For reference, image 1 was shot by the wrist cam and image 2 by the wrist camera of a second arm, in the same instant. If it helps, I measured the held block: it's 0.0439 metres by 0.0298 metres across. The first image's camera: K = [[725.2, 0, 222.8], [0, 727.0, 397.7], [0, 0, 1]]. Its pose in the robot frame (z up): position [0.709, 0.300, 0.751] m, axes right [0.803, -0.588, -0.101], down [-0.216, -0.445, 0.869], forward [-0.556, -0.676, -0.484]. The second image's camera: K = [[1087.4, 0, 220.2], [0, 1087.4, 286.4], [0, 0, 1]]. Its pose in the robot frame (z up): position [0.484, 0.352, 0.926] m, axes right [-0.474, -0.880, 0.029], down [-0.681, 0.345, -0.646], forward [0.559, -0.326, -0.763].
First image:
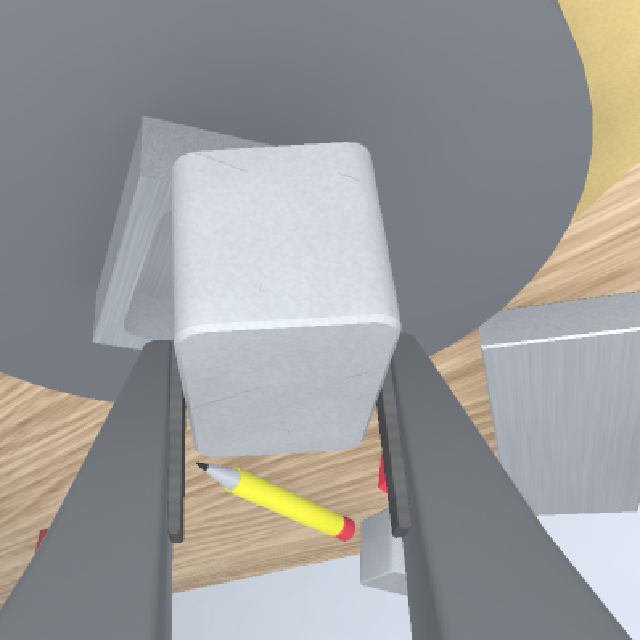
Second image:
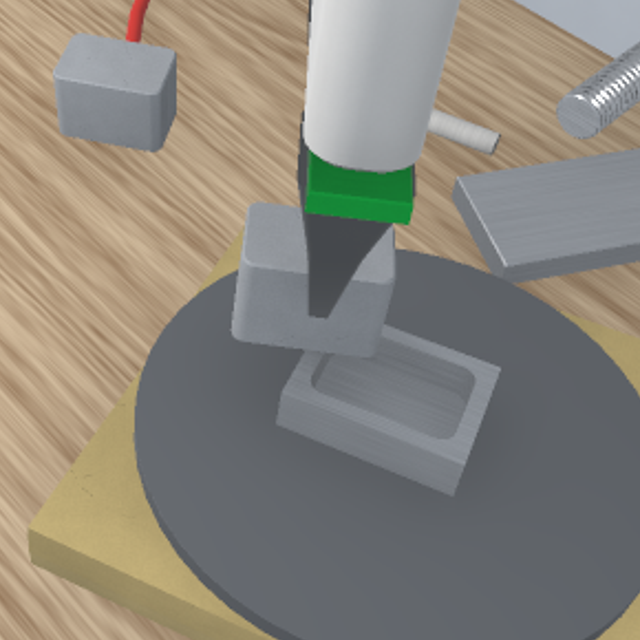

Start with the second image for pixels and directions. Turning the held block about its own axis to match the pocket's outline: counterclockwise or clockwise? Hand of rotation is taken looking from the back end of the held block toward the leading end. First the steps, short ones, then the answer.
Across its leading end, its midline runs from [236, 307] to [373, 326]
Matched to the pocket, that would run from [241, 293] to [369, 341]
So it's rolled about 19° counterclockwise
Answer: Clockwise

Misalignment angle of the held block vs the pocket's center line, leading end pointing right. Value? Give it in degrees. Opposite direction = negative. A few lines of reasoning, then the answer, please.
Leading end at [304, 317]
10 mm back along its center line: [309, 293]
If it were straight, that would be at [309, 293]
The difference has a component of 0.2 px right
At about 3.34 px/mm, that's 0.2 / 3.34 = 0.1 mm
Its back end leans asin(0.1 / 10) = 1° that way, so its leading end points left
Answer: -1

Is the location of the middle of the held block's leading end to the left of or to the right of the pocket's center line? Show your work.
Leading end at [304, 317], pocket at [393, 379]
Gap along the axis ≈ 11.0 mm
Pushed straight in, it lands at [300, 341]
Its miss has a component of 100.0 px left
Scale that way ≈ 3.26 px/mm
Offset = 100.0 / 3.26 = 30.7 mm
Answer: Left

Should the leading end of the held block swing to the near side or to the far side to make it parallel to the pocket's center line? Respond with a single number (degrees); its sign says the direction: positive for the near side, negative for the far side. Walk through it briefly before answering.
Leading end at [304, 317]
10 mm back along its center line: [309, 293]
If it were straight, that would be at [309, 293]
The difference has a component of 0.7 px to the far side
At about 2.28 px/mm, that's 0.7 / 2.28 = 0.3 mm
Its back end leans asin(0.3 / 10) = 2° that way, so its leading end points to the near side
Answer: -2

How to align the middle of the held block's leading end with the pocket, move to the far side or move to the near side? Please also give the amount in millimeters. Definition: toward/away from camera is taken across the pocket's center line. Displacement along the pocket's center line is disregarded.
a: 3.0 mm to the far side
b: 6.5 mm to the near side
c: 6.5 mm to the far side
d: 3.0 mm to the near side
b
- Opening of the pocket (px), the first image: [211, 290]
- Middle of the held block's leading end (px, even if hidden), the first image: [268, 240]
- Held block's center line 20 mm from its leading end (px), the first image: [277, 340]
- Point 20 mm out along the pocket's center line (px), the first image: [212, 371]
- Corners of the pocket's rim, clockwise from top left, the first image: [163, 204], [324, 236], [247, 353], [119, 334]
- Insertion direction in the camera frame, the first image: [-0.01, -0.89, 0.46]
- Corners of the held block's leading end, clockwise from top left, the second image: [239, 277], [372, 295], [374, 358], [232, 340]
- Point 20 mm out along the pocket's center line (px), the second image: [406, 334]
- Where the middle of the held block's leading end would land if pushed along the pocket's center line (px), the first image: [266, 191]
